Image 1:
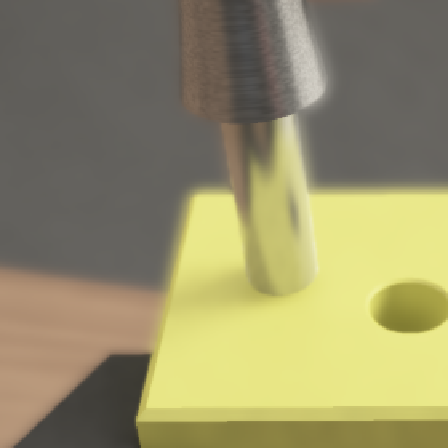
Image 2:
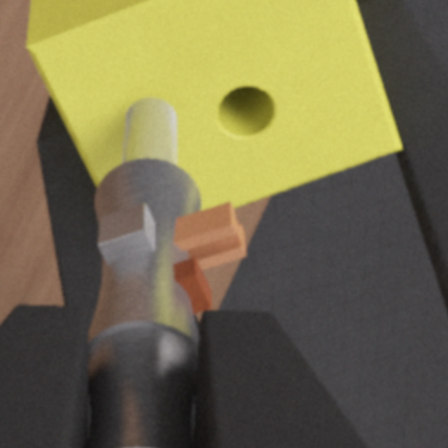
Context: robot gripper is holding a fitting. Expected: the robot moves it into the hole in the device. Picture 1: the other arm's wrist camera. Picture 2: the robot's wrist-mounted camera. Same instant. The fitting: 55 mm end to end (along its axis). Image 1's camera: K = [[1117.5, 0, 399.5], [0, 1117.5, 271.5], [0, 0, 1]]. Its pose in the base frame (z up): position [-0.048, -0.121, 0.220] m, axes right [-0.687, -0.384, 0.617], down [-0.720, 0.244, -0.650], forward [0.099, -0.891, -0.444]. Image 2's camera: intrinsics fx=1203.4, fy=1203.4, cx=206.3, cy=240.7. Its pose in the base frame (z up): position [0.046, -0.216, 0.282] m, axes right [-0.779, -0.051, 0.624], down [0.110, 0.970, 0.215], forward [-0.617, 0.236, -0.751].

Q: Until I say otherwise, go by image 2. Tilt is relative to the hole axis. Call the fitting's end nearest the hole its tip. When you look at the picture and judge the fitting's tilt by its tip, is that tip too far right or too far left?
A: The tip is too far right.
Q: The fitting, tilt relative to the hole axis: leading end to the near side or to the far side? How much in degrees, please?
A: 1° to the near side
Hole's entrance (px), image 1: (409, 304)
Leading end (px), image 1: (283, 274)
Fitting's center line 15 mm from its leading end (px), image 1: (257, 109)
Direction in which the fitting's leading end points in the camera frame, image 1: [0.06, 0.79, 0.61]
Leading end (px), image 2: (150, 118)
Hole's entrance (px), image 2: (246, 112)
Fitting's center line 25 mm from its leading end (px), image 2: (146, 251)
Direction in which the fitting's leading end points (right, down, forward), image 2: [-0.02, -0.58, 0.81]
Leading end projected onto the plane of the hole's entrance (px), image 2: (150, 117)
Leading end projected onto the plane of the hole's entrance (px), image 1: (283, 277)
